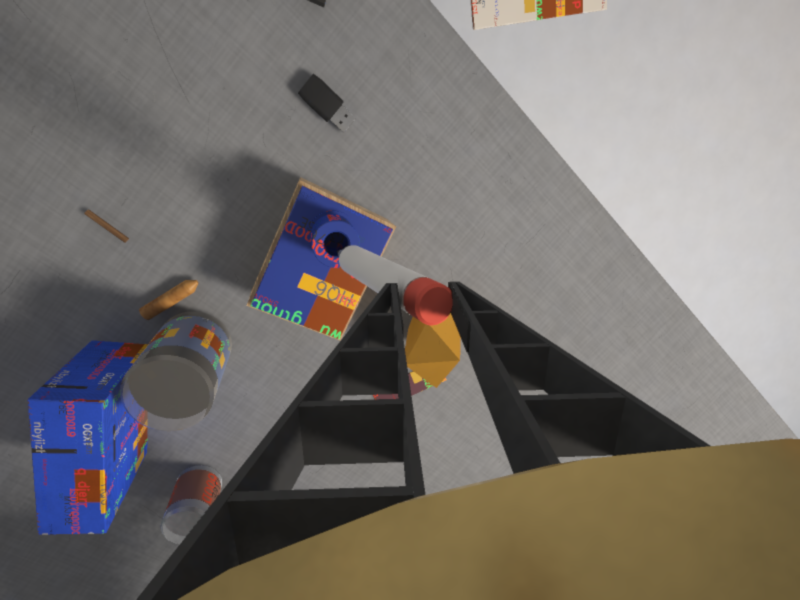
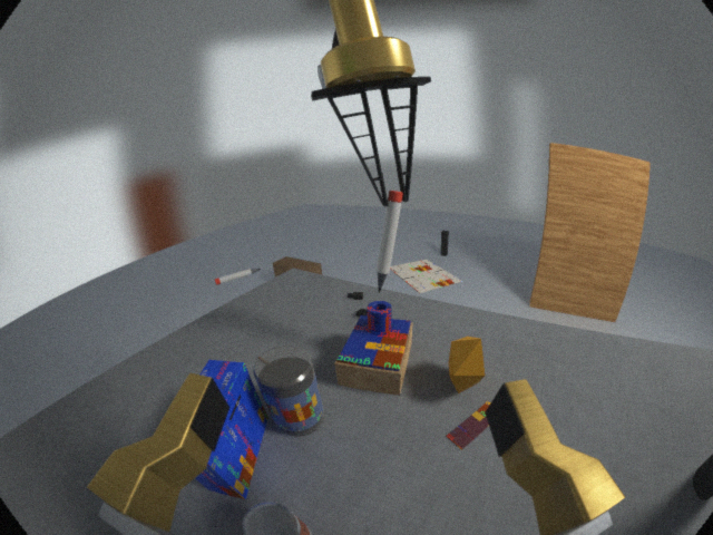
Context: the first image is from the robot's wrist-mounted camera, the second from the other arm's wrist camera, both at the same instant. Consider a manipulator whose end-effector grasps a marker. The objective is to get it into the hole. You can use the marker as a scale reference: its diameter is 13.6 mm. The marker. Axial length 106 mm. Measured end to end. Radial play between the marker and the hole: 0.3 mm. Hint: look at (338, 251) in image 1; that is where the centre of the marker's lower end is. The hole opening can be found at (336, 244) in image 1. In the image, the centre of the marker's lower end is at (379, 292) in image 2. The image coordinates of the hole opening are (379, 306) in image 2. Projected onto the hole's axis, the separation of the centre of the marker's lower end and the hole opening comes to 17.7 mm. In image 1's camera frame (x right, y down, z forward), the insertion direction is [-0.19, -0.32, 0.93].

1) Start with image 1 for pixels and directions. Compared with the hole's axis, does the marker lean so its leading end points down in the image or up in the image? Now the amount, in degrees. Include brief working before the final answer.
Leading end at (338, 251)
50 mm back along its center line: (372, 270)
If it were straight, that would be at (348, 278)
The difference has a component of 6.1 px up in the image
At about 2.29 px/mm, that's 6.1 / 2.29 = 2.7 mm
Its back end leans asin(2.7 / 50) = 3° that way, so its leading end points down in the image
So: 3° down
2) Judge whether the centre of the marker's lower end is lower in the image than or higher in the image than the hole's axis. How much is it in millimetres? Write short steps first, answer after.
Leading end at (338, 251), hole at (336, 244)
Gap along the axis ≈ 17.7 mm
Pushed straight in, it lands at (336, 244)
Its miss has a component of 0.2 px down in the image
Scale that way ≈ 1.75 px/mm
Offset = 0.2 / 1.75 = 0.1 mm
So: 0.1 mm lower
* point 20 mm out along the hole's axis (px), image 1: (339, 252)
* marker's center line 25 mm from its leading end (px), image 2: (382, 270)
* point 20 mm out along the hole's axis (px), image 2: (378, 290)
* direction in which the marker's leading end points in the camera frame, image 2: [-0.14, 0.95, 0.29]
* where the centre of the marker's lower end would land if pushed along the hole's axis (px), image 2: (379, 306)
